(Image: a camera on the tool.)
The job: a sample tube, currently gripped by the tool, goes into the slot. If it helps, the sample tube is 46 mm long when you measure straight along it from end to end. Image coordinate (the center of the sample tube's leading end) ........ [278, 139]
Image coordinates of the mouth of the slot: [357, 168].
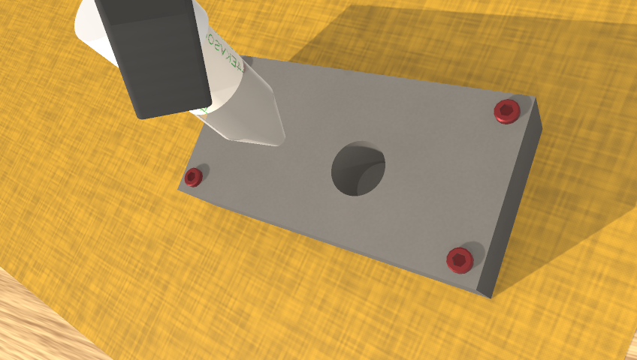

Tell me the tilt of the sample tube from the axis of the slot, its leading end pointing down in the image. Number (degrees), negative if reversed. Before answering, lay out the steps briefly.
Leading end at [278, 139]
20 mm back along its center line: [220, 88]
If it were straight, that would be at [224, 100]
The difference has a component of 13.7 px up in the image
At about 4.84 px/mm, that's 13.7 / 4.84 = 2.8 mm
Its tail end leans asin(2.8 / 20) = 8° that way, so its leading end points down in the image
=> 8

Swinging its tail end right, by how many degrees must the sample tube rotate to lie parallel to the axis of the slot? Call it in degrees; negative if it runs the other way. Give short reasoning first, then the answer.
Leading end at [278, 139]
20 mm back along its center line: [220, 88]
If it were straight, that would be at [224, 100]
The difference has a component of 5.1 px left
At about 4.59 px/mm, that's 5.1 / 4.59 = 1.1 mm
Its tail end leans asin(1.1 / 20) = 3° that way, so its leading end points right
=> 3

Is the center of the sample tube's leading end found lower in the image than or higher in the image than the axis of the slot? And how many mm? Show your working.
Leading end at [278, 139], slot at [357, 168]
Gap along the axis ≈ 40.9 mm
Pushed straight in, it lands at [351, 190]
Its miss has a component of 21.6 px down in the image
Scale that way ≈ 3.35 px/mm
Offset = 21.6 / 3.35 = 6.4 mm
=> lower, 6.4 mm

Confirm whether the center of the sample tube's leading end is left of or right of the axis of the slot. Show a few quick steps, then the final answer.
Leading end at [278, 139], slot at [357, 168]
Gap along the axis ≈ 40.9 mm
Pushed straight in, it lands at [351, 190]
Its miss has a component of 6.7 px left
Scale that way ≈ 3.33 px/mm
Offset = 6.7 / 3.33 = 2.0 mm
=> left

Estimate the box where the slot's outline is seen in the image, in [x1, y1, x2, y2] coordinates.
[331, 140, 385, 195]

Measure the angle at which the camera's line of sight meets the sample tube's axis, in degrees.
45 degrees

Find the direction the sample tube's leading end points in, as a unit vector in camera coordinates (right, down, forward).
[0.48, 0.41, 0.77]

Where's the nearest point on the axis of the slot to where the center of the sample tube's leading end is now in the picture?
[287, 110]

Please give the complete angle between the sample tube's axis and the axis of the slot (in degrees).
9 degrees
